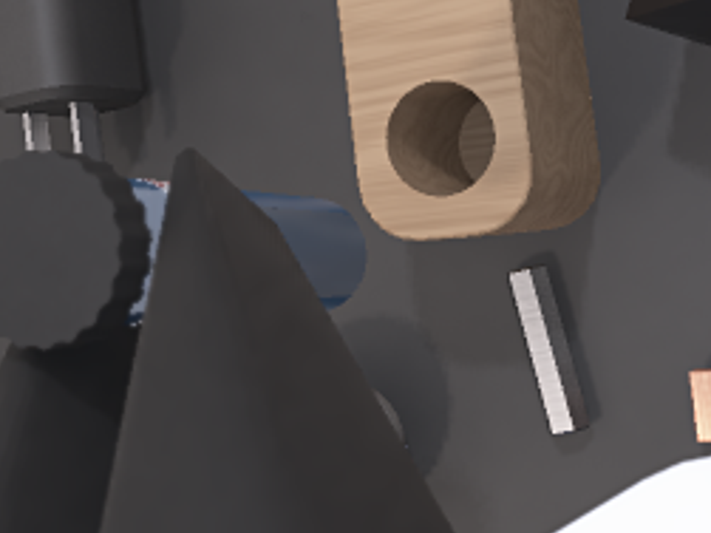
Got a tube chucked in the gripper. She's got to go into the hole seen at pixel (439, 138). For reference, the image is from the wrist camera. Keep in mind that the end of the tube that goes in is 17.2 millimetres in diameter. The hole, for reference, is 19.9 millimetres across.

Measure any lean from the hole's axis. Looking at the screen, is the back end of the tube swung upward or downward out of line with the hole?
upward
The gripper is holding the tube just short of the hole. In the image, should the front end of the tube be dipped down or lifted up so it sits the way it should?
up
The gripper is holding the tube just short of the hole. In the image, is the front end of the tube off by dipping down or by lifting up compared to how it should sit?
down
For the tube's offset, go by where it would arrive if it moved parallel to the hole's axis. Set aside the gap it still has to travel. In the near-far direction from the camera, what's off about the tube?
It's too far from the camera.
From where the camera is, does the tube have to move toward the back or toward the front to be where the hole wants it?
front
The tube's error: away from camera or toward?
Away from the camera.
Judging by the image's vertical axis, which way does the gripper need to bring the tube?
Up
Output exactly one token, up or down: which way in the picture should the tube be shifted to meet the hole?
up
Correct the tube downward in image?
No
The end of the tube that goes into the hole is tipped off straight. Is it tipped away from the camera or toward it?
away
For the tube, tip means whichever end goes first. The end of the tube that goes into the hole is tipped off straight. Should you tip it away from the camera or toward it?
toward
